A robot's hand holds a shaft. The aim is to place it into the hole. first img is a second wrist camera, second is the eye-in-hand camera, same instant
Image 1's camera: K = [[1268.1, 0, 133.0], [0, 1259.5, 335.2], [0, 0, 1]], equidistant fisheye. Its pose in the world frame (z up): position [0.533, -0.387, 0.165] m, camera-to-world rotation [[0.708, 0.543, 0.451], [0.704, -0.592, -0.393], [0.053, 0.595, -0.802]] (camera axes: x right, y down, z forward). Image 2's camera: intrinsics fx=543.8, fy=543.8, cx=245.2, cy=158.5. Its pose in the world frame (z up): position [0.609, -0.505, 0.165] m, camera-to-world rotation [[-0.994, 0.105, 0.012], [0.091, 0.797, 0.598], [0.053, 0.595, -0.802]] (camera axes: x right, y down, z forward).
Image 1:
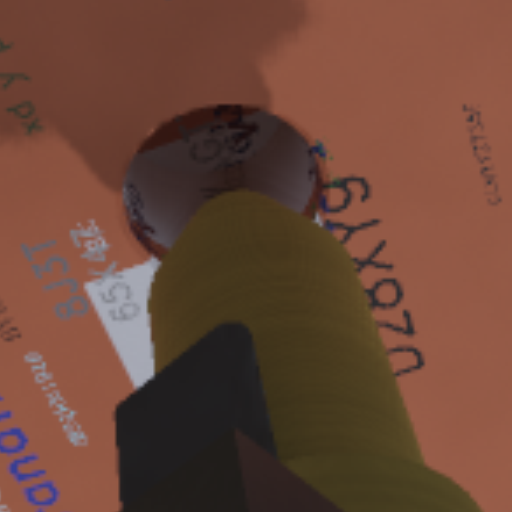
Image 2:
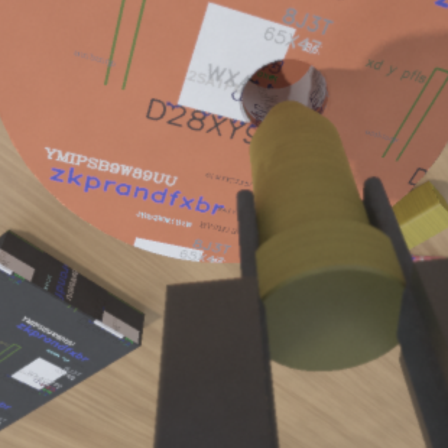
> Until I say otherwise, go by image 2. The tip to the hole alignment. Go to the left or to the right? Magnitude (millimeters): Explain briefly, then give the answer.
Tip at (288, 119), hole at (285, 100)
Gap along the axis ≈ 8.6 mm
Pushed straight in, it lands at (284, 102)
Its miss has a component of 1.3 px to the left
Scale that way ≈ 3.67 px/mm
Offset = 1.3 / 3.67 = 0.4 mm
So: Right, 0.4 mm
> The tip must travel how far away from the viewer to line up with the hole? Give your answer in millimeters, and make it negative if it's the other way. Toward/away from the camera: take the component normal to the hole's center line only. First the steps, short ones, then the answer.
Image 2: tip at (288, 119), hole at (285, 100)
Image 1: tip at (238, 234), hole at (223, 197)
Let g be the gap along the axis, d the offset away from image 2's camera, and s the offset to the right in image 2
s ≈ -0.3 mm
In image 2 it looks 5.0 mm out along the axis: 0.52 g + 0.85 d = 5.0
In image 1 it looks 4.3 mm out along the axis: 0.52 g - 0.55 d - 0.66 s = 4.3
Solving: g = 8.6 mm, d = 0.6 mm
So: -0.6
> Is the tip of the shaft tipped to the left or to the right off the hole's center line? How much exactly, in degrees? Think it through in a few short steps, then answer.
Tip at (288, 119)
50 mm back along its center line: (319, 263)
If it were straight, that would be at (319, 262)
The difference has a component of 0.0 px to the left
At about 5.36 px/mm, that's 0.0 / 5.36 = 0.0 mm
Its back end leans asin(0.0 / 50) = 0° that way
So: 0°
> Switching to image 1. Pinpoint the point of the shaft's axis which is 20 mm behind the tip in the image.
(263, 339)
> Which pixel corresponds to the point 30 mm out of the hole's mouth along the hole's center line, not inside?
(257, 351)
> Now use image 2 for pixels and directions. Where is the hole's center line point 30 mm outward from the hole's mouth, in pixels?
(300, 166)
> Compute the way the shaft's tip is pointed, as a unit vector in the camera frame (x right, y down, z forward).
[-0.05, -0.60, 0.80]
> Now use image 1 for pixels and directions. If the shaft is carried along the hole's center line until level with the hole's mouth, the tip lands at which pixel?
(229, 195)
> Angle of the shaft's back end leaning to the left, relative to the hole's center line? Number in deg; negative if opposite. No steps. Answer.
0
